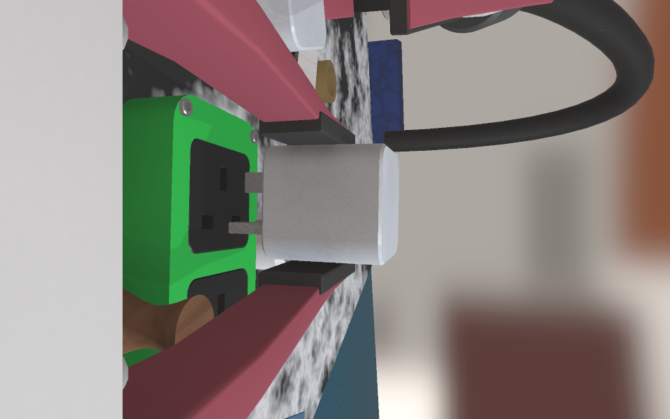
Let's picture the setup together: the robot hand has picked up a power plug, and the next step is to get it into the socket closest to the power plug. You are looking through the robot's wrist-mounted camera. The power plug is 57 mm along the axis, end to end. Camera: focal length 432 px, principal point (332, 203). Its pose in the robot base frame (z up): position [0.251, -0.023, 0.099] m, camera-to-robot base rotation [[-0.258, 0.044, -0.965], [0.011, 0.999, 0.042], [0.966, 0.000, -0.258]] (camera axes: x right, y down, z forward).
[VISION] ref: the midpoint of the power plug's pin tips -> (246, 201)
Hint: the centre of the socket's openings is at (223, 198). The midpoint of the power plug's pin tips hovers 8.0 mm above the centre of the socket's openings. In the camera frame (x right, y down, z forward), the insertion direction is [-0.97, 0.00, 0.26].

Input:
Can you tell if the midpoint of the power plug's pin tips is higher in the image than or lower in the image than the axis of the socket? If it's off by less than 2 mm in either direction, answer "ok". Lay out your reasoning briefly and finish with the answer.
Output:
Leading end at (246, 201), socket at (223, 198)
Gap along the axis ≈ 8.0 mm
Pushed straight in, it lands at (228, 201)
Its miss has a component of 3.7 px toward the bottom of the picture
Scale that way ≈ 2.53 px/mm
Offset = 3.7 / 2.53 = 1.5 mm
So: ok
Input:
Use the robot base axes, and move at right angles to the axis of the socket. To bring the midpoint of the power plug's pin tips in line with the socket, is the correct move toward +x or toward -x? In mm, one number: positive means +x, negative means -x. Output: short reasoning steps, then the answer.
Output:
Move toward the bottom of the picture ≈ -1.5 mm, along [0.04, 1.00, 0.00]
Move further from the camera ≈ -3.8 mm, along [-1.00, 0.04, 0.00]
x: -1.5 × 0.04 + -3.8 × -1.0 = 3.7 mm
So: 3.7
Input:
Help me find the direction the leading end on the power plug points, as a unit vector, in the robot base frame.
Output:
[-0.02, -0.02, -1.00]
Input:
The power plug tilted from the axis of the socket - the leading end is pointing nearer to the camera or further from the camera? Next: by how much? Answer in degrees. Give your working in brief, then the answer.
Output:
If it were straight, the power plug would be seen about 64° from end-on
It's seen about 63° from end-on
Its back end leans 64 - 63 = 1° nearer to the camera, so its leading end points further from the camera
So: 1° further
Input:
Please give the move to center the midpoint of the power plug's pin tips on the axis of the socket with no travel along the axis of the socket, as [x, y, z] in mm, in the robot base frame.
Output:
[3.7, -1.6, 0.0]
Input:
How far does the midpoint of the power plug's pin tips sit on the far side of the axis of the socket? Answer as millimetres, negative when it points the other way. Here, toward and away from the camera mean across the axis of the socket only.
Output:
3.8
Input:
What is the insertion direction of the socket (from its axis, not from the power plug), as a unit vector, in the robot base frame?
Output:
[0.00, 0.00, -1.00]
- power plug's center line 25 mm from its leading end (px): (306, 202)
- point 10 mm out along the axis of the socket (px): (246, 198)
